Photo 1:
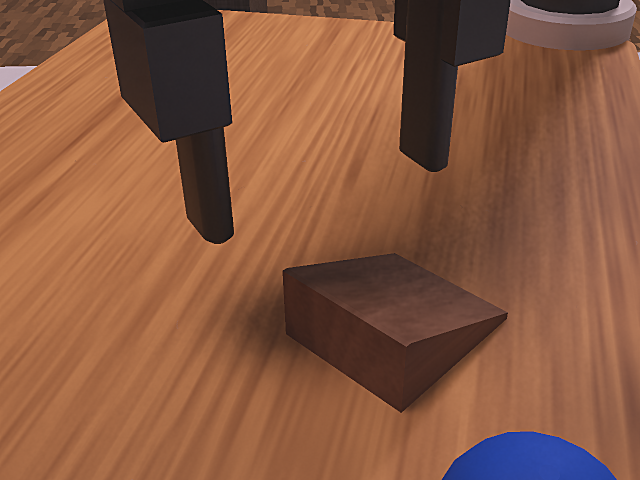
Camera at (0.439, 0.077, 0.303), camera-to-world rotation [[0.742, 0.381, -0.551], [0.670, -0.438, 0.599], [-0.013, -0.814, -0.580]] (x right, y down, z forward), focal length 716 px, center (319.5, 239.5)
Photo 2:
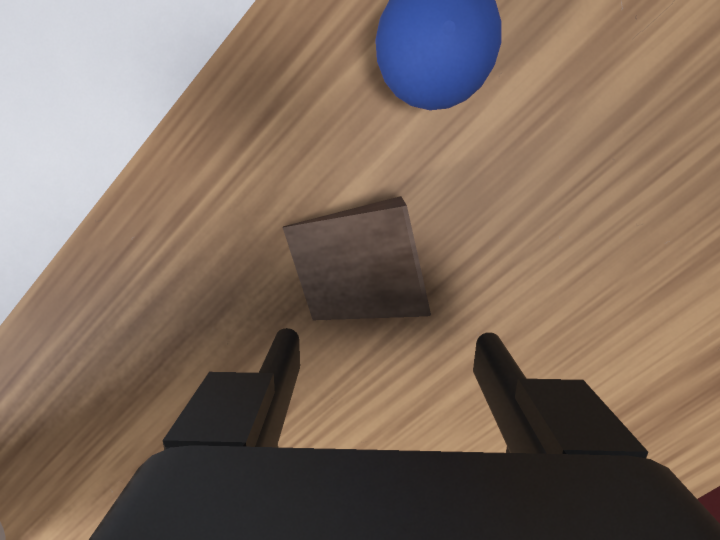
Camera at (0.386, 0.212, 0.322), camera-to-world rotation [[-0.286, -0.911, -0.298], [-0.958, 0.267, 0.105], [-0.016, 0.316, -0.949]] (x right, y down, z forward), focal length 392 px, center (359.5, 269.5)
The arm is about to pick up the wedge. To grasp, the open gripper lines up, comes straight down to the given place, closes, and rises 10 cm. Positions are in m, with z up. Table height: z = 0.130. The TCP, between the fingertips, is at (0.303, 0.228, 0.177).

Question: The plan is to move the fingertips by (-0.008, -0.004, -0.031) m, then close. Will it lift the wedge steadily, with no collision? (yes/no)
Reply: no

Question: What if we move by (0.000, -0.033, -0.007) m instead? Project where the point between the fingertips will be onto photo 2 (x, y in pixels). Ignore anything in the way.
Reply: (460, 324)

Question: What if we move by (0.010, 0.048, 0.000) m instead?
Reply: (271, 358)

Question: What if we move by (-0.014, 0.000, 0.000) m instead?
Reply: (395, 379)

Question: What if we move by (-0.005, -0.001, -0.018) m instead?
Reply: (389, 339)
